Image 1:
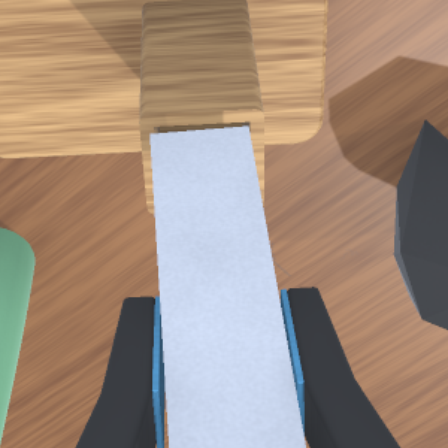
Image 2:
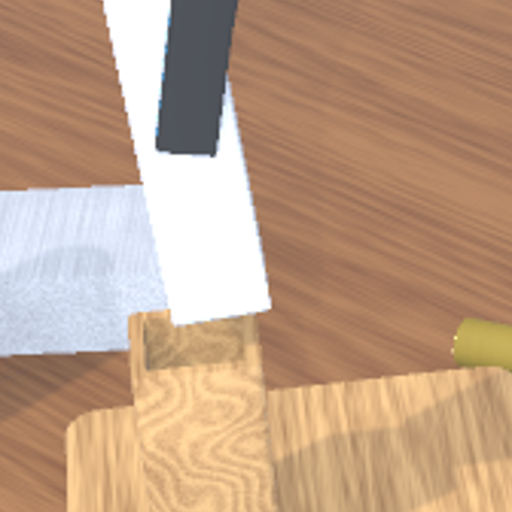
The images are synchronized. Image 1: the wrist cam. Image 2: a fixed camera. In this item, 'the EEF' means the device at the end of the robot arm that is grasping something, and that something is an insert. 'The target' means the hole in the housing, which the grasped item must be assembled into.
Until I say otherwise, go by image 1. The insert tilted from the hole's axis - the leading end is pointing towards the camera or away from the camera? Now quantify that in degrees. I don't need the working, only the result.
towards, 4.0 degrees

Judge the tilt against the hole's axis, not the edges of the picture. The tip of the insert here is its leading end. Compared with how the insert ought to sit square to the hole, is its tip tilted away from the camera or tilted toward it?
Toward it

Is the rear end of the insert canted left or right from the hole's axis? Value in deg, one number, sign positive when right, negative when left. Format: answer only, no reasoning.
2.2

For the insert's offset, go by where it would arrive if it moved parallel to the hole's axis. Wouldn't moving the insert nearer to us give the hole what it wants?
No

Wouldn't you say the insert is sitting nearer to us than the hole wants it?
Yes

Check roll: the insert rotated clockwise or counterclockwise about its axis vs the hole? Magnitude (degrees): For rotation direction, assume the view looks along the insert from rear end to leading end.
counterclockwise, 0.4 degrees
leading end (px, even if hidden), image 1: (200, 164)
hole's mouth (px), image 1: (203, 163)
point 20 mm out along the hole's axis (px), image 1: (207, 227)
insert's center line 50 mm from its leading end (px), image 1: (225, 374)
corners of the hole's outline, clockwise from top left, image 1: (153, 126), (250, 121), (251, 198), (160, 203)
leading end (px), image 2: (220, 295)
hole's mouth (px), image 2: (193, 339)
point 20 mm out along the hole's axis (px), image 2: (182, 246)
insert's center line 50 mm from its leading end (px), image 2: (171, 60)
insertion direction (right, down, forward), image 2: [0.04, 0.85, 0.53]
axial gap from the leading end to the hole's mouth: 8.3 mm
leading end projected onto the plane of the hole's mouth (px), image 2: (224, 334)
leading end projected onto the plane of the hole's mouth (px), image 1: (199, 139)

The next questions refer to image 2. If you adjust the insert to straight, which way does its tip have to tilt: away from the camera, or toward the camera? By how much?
Toward the camera, 2.2 degrees

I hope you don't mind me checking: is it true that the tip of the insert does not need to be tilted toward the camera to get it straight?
No
